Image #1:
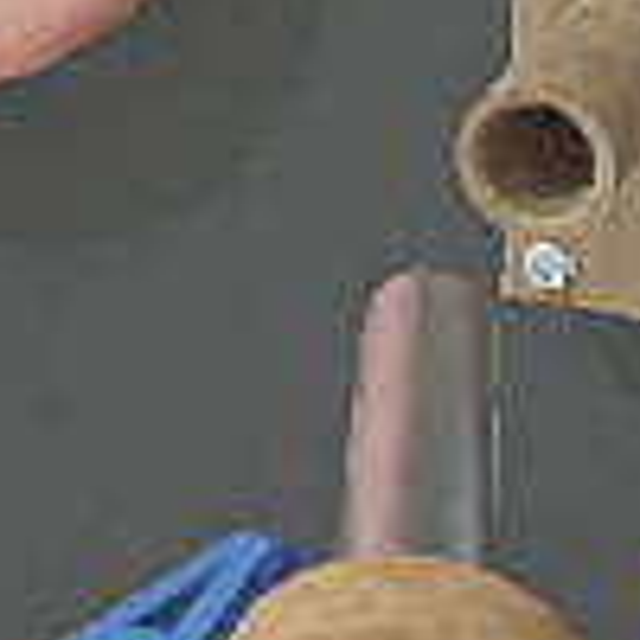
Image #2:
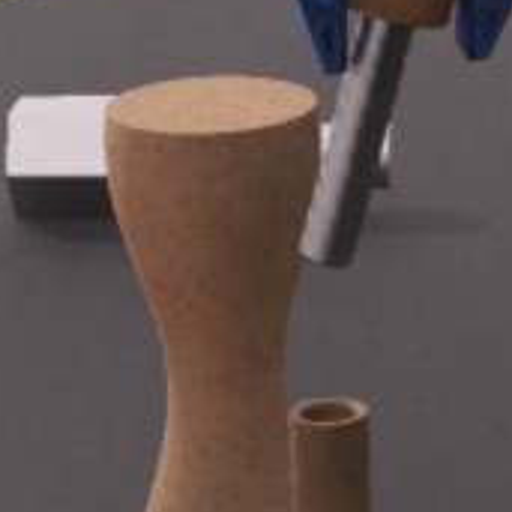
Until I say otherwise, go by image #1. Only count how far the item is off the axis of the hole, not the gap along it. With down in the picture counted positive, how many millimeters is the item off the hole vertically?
1.9 mm
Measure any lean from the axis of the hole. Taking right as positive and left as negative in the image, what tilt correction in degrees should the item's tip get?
17°
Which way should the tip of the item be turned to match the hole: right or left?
Right
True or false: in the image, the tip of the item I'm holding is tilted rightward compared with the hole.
False
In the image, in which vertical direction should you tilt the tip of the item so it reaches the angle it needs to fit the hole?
Down
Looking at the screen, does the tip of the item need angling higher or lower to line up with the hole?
Lower
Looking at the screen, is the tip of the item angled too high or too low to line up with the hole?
Too high
